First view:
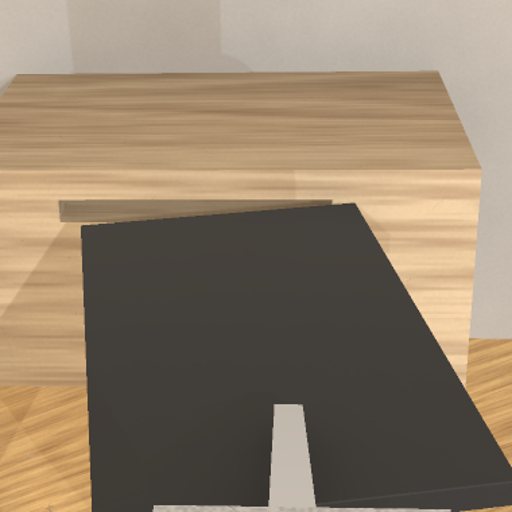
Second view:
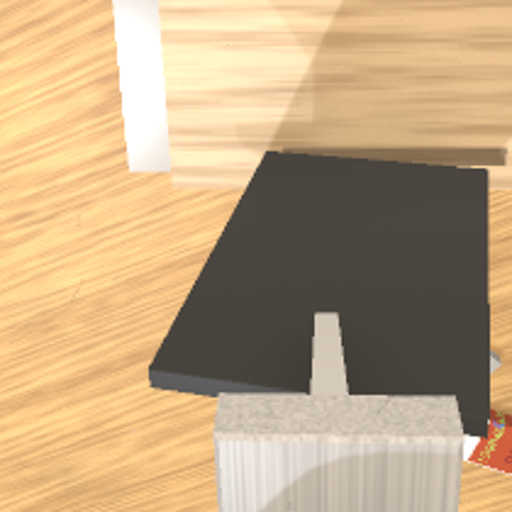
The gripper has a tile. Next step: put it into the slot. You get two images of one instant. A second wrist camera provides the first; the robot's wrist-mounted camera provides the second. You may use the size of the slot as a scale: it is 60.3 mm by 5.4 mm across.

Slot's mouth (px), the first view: [194, 211]
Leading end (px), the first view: [220, 222]
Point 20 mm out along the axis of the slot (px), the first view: [188, 255]
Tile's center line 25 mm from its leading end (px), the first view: [237, 280]
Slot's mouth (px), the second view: [394, 157]
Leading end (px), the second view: [374, 166]
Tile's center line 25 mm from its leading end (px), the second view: [361, 213]
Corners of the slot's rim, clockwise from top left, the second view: [284, 148], [507, 148], [505, 165], [284, 165]
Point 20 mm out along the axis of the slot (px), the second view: [401, 192]
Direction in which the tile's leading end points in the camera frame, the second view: [0.23, -0.38, 0.90]
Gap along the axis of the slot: 6 mm
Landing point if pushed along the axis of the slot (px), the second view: [373, 157]
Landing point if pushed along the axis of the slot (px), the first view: [221, 211]
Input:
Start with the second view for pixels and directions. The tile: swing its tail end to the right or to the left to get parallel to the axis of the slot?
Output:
Right
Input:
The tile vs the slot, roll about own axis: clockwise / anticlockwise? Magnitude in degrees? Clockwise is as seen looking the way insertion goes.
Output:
0 degrees
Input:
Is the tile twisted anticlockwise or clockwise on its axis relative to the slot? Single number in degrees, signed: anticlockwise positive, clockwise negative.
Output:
0
